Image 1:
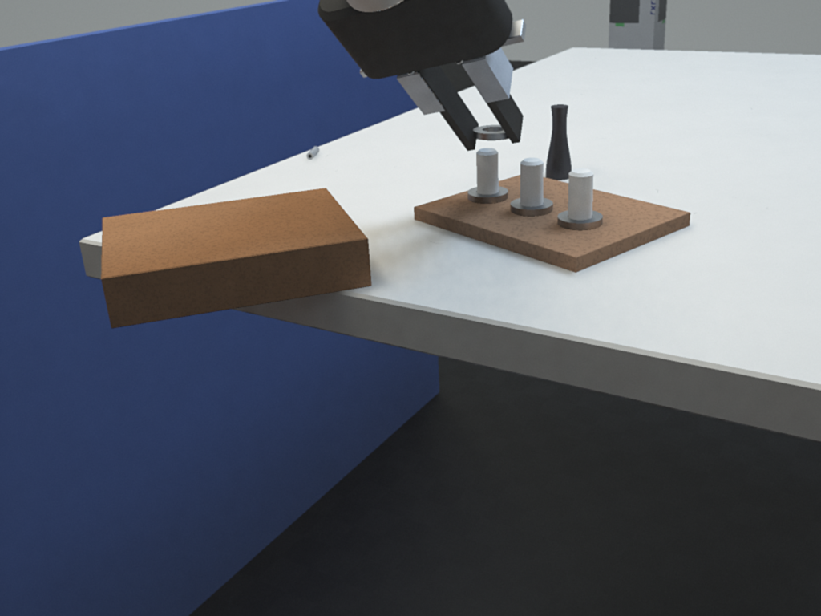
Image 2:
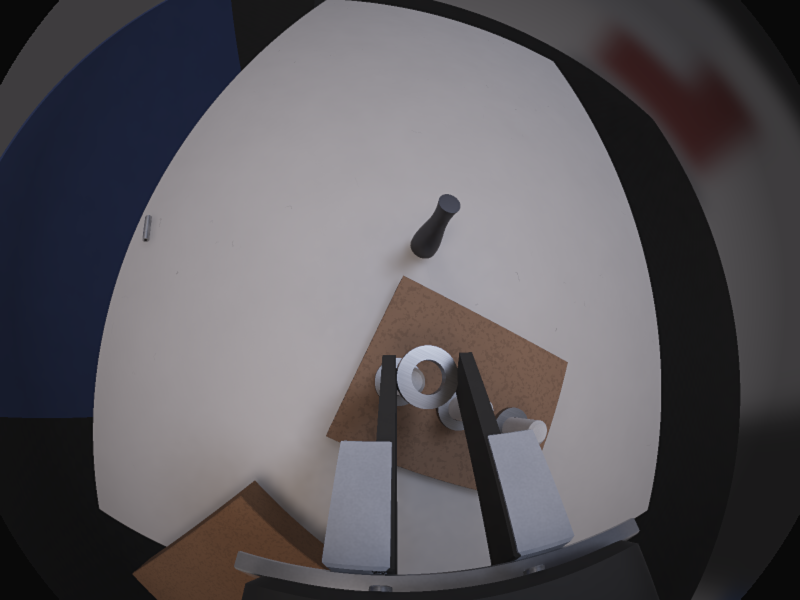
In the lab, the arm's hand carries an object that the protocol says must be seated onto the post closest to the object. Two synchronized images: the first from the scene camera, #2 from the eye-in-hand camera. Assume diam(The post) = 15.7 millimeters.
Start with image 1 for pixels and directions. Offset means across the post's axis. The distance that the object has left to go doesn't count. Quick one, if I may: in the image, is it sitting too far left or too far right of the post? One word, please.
right
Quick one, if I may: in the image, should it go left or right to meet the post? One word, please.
left
